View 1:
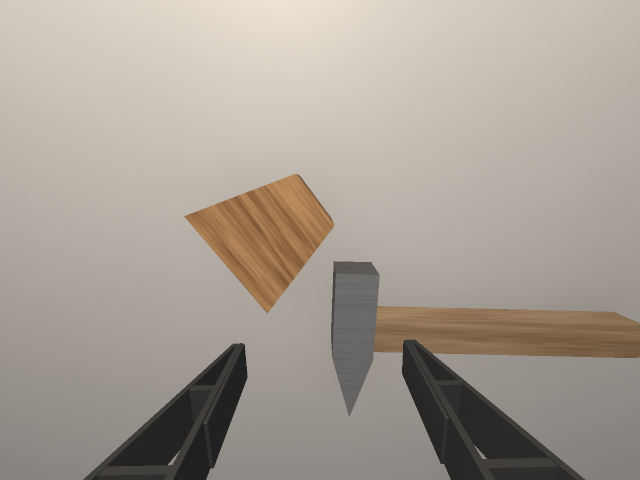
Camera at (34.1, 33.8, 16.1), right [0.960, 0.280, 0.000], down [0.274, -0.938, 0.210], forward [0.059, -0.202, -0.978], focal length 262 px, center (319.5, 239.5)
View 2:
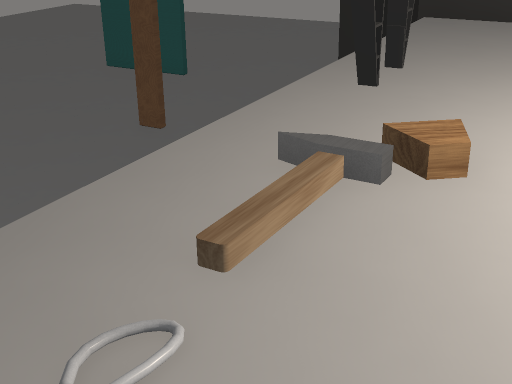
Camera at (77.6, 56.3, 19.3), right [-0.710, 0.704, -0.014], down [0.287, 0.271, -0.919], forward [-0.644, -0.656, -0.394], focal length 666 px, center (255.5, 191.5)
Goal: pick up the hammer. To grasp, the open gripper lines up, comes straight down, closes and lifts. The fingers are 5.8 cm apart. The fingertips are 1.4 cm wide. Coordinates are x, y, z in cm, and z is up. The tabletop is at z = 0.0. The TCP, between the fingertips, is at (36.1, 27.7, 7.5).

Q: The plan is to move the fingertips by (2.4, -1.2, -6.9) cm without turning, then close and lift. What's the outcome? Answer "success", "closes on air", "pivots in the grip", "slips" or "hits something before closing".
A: hits something before closing

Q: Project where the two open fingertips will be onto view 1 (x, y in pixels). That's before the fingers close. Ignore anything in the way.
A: (307, 314) and (397, 312)

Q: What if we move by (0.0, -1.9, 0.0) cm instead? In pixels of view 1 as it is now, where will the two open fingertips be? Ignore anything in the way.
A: (235, 401) and (385, 398)

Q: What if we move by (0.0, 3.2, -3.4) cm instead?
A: (281, 255) and (404, 252)

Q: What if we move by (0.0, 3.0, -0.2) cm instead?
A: (266, 284) and (430, 281)

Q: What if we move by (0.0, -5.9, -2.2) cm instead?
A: (232, 430) and (348, 427)

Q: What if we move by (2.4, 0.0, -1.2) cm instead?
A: (309, 354) and (446, 351)

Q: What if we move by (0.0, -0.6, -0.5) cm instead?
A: (246, 363) and (393, 360)
